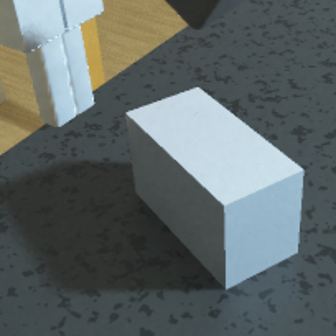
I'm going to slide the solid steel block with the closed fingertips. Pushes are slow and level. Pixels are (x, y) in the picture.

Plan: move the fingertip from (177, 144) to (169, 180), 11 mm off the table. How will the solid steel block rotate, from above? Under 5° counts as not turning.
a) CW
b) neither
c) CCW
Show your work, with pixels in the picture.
In the picture, it goes mostly down.
The center of mass is at (211, 182). Projected to the push's height, it's at (212, 209).
The push's line passes left of the center of mass.
Pushing down, left of the center of mass, turns it counterclockwise.
Answer: c
